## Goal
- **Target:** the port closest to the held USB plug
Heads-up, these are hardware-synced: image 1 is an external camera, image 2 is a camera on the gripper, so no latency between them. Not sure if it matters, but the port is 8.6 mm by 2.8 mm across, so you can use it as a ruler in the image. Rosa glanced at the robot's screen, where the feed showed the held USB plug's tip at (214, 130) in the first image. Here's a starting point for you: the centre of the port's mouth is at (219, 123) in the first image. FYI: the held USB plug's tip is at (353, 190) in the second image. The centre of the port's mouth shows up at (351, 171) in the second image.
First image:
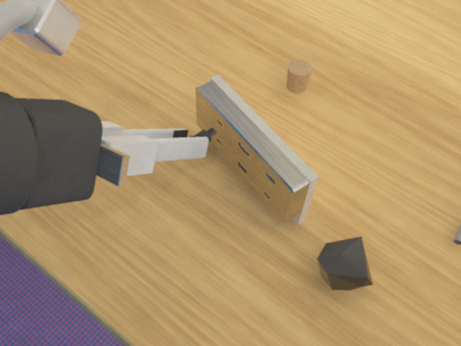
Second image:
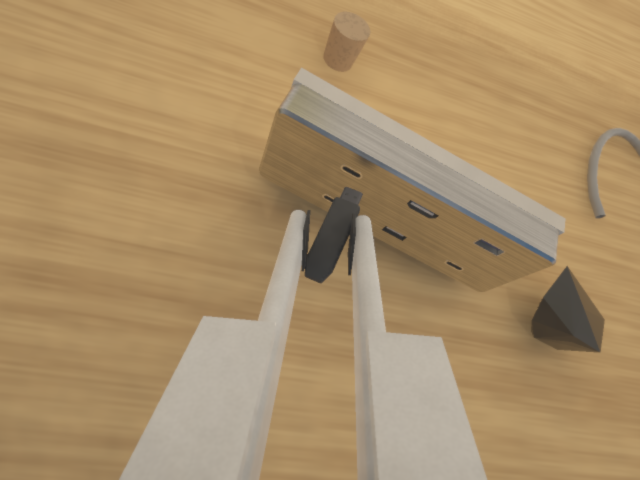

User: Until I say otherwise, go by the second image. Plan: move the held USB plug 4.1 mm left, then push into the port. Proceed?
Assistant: No. Swing the held USB plug's rear end 10° to the near side, pivoting on its tip. Roll it 15° clockwise, as seen from its rear end. Then make that move, and push it straight in.
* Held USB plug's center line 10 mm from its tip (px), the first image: (205, 136)
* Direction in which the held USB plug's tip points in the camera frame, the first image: [0.80, -0.56, 0.21]
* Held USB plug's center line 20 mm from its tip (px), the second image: (335, 231)
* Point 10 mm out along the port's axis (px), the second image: (343, 189)
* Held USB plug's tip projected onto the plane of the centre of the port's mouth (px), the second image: (360, 176)
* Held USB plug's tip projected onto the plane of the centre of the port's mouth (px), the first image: (222, 125)
